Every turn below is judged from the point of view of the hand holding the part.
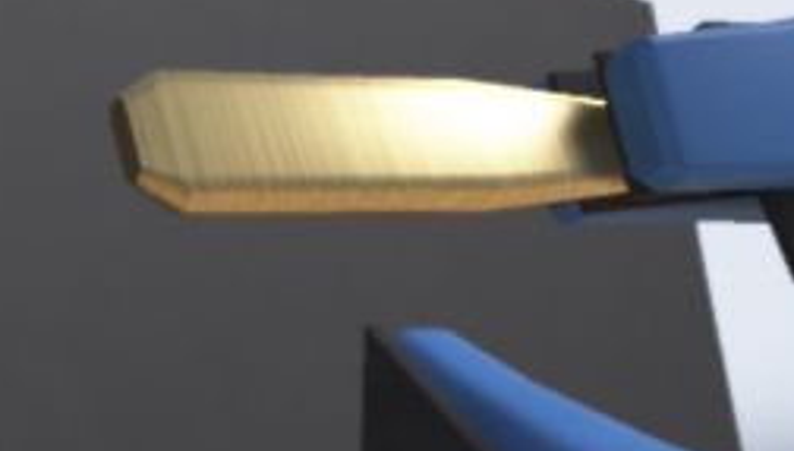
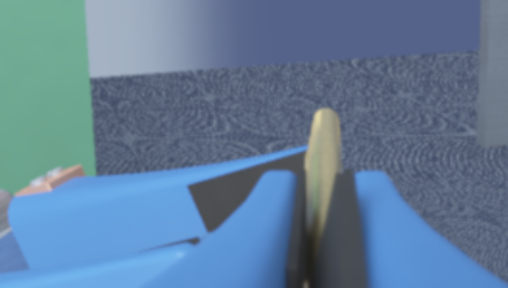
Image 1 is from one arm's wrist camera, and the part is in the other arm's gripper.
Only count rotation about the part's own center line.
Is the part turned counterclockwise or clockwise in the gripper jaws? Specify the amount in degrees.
Clockwise, 12°
